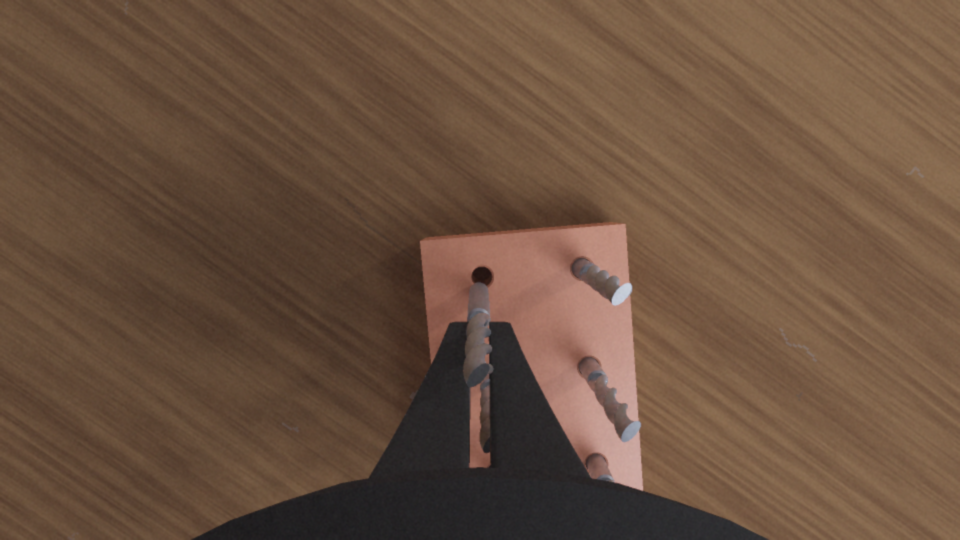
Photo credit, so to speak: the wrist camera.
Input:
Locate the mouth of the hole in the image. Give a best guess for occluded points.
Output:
x=481, y=276
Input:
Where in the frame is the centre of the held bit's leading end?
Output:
x=478, y=291
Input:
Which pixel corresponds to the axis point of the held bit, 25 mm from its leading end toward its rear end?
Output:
x=478, y=317
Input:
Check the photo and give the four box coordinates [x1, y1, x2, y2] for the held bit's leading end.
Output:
[471, 284, 486, 299]
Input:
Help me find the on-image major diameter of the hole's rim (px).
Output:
21 px
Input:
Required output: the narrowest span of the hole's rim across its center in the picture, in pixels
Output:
21 px
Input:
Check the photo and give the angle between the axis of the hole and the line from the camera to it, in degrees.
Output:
5.6 degrees
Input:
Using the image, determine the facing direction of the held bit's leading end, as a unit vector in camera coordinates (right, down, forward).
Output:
[0.00, -0.16, 0.99]
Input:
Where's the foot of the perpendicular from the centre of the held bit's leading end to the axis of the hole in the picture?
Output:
x=481, y=277
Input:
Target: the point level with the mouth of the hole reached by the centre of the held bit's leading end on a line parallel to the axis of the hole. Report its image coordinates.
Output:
x=478, y=291
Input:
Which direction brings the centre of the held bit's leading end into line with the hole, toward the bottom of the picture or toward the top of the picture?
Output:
Up
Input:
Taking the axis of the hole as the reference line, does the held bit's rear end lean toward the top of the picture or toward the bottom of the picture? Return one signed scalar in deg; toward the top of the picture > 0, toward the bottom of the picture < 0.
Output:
-4.0
